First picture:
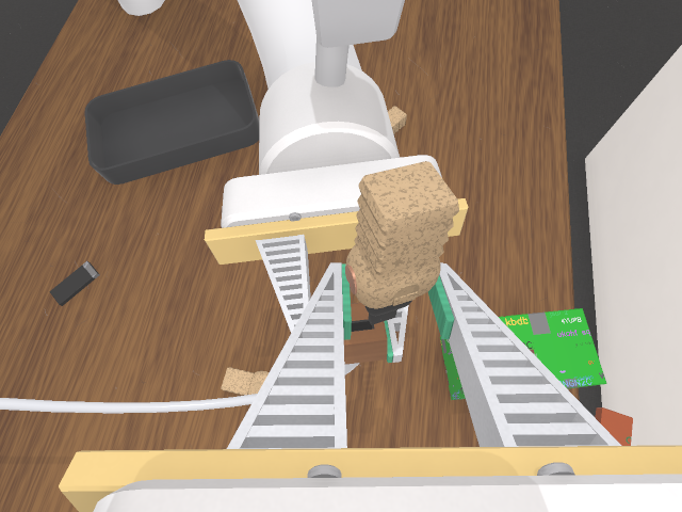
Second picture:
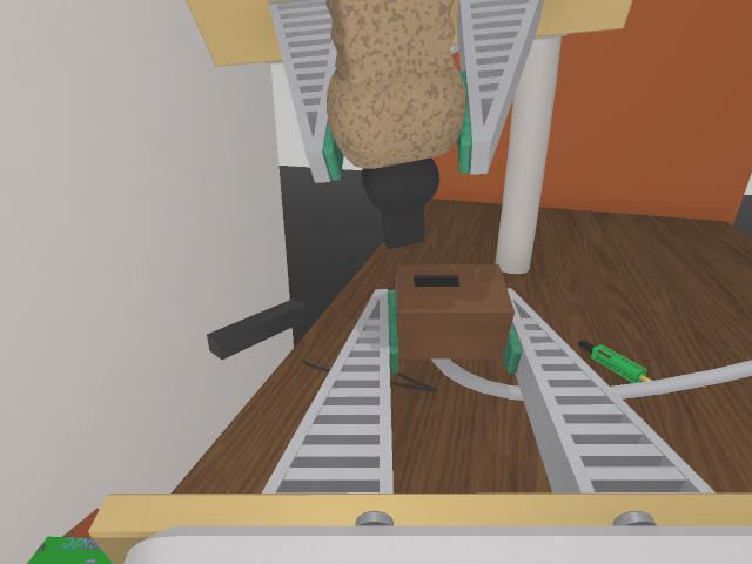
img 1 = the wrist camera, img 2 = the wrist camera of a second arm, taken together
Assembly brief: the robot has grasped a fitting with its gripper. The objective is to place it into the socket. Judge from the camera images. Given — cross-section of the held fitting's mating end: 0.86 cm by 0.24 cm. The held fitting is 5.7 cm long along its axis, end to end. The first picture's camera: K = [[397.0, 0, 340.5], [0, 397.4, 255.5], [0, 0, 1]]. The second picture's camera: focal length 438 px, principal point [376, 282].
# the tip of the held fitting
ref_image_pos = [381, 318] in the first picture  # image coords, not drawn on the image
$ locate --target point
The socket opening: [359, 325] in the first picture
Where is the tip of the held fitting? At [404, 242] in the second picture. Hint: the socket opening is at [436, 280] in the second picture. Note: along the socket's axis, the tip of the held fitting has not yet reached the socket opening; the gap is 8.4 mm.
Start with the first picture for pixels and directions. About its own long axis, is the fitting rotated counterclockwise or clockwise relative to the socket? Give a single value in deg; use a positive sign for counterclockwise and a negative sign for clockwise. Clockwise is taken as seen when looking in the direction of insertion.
14

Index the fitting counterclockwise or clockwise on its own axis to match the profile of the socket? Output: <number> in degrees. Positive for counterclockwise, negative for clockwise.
-14

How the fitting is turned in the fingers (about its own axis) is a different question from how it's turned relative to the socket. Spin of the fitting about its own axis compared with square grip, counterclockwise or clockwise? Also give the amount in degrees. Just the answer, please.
Counterclockwise, 19°

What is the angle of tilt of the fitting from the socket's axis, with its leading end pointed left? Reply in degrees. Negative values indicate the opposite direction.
5

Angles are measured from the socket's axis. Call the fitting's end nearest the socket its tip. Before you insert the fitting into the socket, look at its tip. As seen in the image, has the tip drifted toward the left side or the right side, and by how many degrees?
The left side, 5 degrees

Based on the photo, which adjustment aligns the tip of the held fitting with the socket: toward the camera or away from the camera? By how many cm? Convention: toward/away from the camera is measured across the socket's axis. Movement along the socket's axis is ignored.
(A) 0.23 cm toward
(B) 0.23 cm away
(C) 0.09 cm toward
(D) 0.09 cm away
B

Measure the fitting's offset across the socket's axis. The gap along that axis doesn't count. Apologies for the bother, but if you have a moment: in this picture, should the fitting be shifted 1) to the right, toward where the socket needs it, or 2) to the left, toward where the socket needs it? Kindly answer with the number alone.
2

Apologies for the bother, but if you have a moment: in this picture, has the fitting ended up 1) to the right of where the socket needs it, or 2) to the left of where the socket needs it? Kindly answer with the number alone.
1

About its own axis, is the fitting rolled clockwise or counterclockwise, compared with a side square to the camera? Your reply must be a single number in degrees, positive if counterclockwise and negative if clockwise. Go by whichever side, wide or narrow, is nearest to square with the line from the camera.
34

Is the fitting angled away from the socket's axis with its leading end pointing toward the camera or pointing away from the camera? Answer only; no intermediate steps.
Away

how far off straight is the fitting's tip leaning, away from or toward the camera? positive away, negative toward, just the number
+2°
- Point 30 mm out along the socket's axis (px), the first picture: [354, 274]
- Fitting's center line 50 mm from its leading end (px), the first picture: [404, 212]
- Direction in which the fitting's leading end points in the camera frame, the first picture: [-0.02, 0.59, 0.80]
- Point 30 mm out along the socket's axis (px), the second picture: [449, 156]
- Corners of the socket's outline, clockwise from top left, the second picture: [415, 276], [455, 276], [457, 285], [416, 285]
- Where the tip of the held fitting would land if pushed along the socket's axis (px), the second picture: [403, 272]
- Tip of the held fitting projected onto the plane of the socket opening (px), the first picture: [381, 330]

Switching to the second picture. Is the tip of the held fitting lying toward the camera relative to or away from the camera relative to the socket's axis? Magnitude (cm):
Away, 0.22 cm

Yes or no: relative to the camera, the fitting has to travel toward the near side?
Yes

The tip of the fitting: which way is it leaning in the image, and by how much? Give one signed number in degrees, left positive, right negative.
-5°

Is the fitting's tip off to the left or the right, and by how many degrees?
The right, 5°
